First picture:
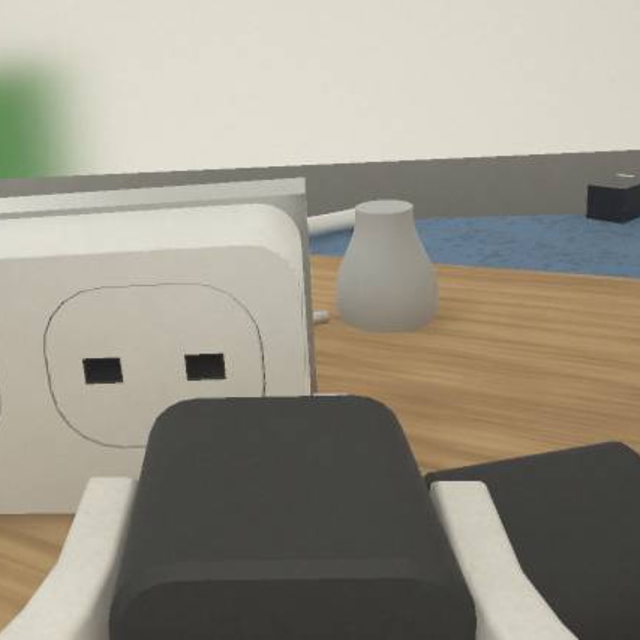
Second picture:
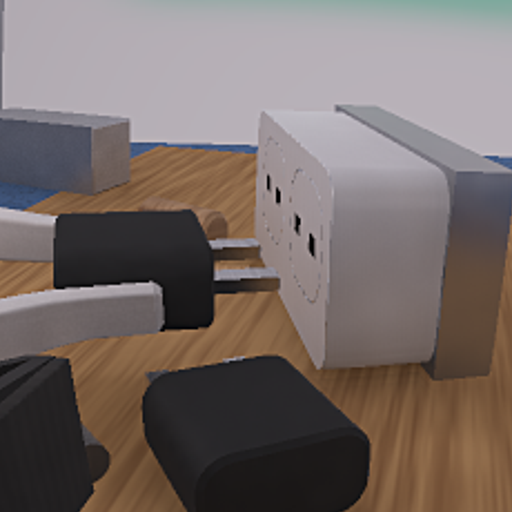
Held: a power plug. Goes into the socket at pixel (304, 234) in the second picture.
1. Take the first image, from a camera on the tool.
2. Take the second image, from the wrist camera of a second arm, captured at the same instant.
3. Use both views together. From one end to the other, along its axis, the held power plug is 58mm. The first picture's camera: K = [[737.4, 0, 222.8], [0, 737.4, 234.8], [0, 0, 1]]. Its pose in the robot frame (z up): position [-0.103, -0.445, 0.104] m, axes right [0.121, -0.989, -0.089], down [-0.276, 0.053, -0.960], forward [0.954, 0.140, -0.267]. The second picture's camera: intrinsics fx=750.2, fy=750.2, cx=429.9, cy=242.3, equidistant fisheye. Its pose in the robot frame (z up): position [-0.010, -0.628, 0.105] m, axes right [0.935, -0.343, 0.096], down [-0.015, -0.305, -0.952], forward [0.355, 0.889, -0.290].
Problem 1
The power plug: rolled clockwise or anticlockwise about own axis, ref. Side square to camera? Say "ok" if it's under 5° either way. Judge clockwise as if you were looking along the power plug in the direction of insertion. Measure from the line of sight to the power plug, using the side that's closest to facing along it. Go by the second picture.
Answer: clockwise

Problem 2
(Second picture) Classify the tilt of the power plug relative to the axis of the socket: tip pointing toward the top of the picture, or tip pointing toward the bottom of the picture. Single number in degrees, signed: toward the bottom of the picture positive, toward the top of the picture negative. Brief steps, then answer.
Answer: Tip at (267, 263)
50 mm back along its center line: (86, 271)
If it were straight, that would be at (87, 267)
The difference has a component of 3.3 px toward the bottom of the picture
At about 3.8 px/mm, that's 3.3 / 3.8 = 0.9 mm
Its back end leans asin(0.9 / 50) = 1° that way, so its tip points toward the top of the picture
Answer: -1

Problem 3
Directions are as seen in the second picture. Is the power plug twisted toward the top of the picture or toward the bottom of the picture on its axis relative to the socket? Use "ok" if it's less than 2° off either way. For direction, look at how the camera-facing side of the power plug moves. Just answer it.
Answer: down

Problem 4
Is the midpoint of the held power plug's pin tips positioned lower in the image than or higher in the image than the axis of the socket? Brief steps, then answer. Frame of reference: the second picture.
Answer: Tip at (267, 263), socket at (304, 234)
Gap along the axis ≈ 15.7 mm
Pushed straight in, it lands at (322, 261)
Its miss has a component of 27.6 px toward the bottom of the picture
Scale that way ≈ 3.37 px/mm
Offset = 27.6 / 3.37 = 8.2 mm
Answer: lower

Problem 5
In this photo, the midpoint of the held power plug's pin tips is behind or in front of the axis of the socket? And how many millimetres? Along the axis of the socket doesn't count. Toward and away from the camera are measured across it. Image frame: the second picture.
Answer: in front, 23.9 mm

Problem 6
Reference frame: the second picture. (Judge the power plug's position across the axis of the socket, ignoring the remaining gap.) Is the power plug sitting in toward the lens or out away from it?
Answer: in

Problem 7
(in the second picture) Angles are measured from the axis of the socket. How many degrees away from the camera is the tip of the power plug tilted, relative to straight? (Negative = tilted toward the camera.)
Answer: 5°

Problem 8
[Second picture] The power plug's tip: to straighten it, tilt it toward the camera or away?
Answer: Toward, by 5°.
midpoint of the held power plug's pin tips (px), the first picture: (270, 403)
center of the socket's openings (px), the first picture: (153, 369)
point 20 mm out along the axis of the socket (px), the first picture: (132, 417)
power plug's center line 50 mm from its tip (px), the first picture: (287, 602)
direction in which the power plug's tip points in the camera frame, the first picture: [0.02, -0.26, 0.97]
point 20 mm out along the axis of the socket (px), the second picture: (240, 235)
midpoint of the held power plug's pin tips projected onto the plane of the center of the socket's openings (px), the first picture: (273, 365)
